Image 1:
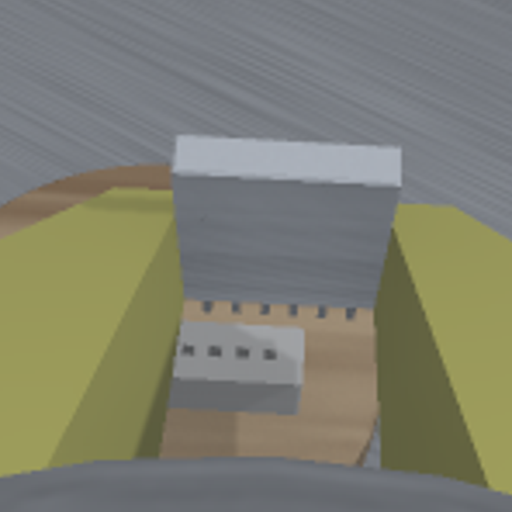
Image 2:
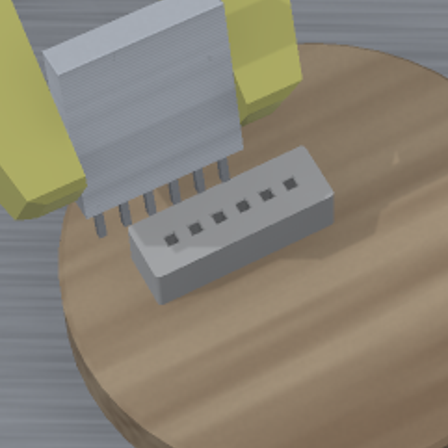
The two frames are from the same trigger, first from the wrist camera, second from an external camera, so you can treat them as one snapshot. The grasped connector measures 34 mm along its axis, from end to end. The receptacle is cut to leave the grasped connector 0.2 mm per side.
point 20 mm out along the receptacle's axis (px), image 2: [225, 130]

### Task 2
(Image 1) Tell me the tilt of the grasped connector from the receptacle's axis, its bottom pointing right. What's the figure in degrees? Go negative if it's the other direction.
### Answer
2

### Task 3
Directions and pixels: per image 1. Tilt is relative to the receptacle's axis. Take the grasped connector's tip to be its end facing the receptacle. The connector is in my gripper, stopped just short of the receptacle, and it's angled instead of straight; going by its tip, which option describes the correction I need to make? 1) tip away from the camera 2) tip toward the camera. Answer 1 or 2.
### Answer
2

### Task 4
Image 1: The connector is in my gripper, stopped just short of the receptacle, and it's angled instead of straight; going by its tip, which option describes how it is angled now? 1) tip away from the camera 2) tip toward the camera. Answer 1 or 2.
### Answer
1
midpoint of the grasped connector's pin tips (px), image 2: [163, 206]
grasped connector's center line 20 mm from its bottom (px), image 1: [283, 230]
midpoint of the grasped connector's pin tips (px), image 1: [279, 312]
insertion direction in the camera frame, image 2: [0.00, 0.52, 0.85]
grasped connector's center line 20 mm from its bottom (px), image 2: [146, 102]
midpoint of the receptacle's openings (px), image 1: [201, 349]
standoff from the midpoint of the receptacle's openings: 9.1 mm
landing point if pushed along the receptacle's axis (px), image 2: [167, 241]
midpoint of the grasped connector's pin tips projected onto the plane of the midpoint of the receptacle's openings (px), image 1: [275, 353]
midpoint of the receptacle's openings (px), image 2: [231, 210]
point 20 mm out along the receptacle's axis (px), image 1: [202, 252]

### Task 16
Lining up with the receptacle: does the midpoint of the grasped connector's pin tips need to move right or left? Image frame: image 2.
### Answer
right
